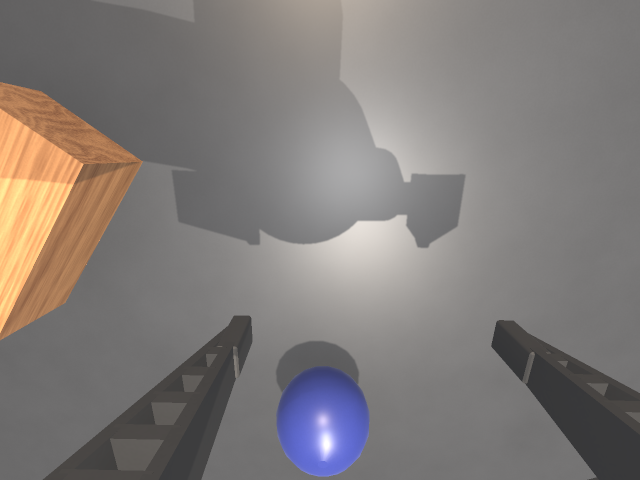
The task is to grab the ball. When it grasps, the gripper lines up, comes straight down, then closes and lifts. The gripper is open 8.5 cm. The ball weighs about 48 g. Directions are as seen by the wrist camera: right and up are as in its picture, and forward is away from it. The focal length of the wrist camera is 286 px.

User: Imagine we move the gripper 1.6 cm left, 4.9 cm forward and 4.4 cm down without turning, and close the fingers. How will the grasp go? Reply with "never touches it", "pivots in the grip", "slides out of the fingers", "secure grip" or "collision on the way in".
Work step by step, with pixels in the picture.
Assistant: Open fingertips: (243, 382) and (405, 385)
Their height above the table: 3.3 cm
Way in: clear.
The fingers overlap it by 0.2 cm from their tips.
They meet a corner or a slope.
That's too steep for friction to hold.
Answer: slides out of the fingers

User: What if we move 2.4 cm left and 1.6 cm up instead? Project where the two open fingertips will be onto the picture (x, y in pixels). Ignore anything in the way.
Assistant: (185, 284) and (425, 288)

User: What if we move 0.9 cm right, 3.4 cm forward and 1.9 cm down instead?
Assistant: (287, 345) and (466, 349)

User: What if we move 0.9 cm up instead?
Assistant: (252, 302) and (492, 307)

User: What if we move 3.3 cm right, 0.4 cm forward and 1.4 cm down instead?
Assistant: (345, 364) and (577, 368)

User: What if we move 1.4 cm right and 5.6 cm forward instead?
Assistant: (302, 297) and (457, 299)

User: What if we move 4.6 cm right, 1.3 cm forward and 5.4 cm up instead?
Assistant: (374, 182) and (587, 186)

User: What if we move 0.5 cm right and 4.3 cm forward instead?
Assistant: (281, 302) and (451, 305)
